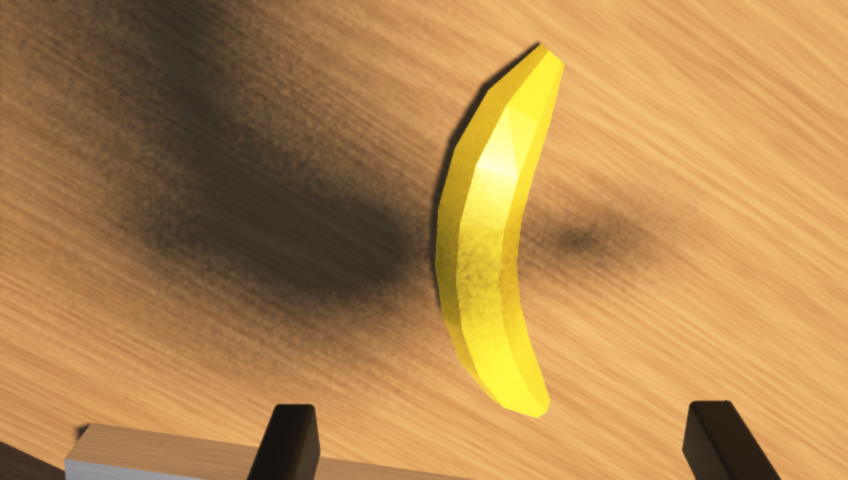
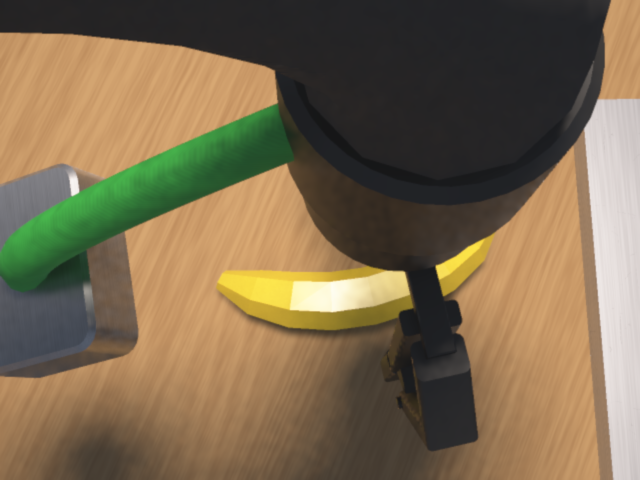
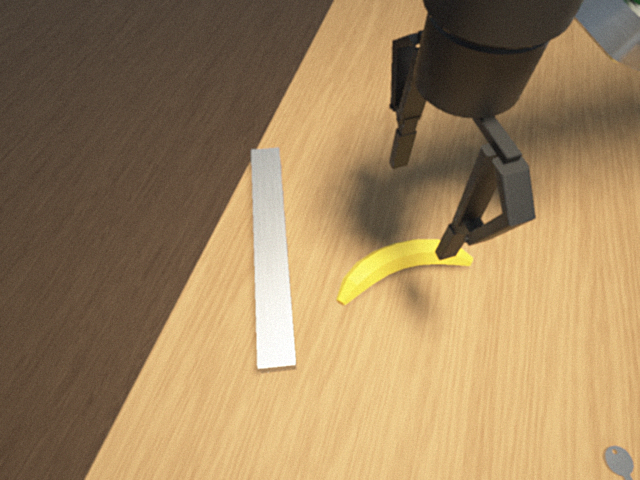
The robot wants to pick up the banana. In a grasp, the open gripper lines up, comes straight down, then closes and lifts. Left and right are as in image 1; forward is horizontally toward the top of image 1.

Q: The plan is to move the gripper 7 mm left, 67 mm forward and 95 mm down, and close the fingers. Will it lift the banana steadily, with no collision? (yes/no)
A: no

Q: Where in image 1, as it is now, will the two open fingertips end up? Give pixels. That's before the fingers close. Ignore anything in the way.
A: [338, 75] and [598, 67]

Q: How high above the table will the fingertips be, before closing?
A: 12 mm

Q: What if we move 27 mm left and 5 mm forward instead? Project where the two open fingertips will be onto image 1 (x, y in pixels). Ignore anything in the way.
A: [202, 409] and [569, 406]

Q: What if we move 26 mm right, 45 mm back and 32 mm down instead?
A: [429, 476] and [709, 475]
